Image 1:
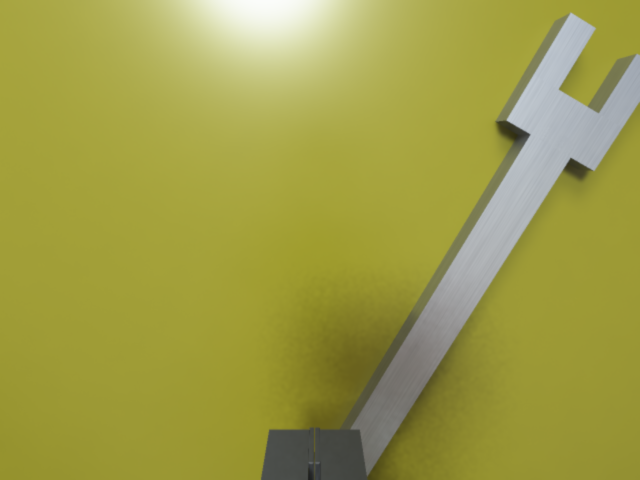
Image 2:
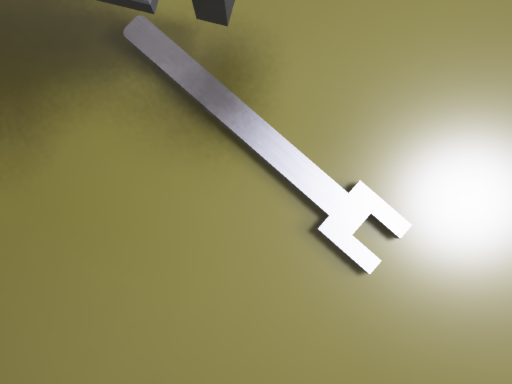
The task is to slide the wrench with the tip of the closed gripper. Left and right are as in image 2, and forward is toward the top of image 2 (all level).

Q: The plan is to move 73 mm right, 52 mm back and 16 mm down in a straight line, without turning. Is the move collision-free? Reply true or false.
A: true
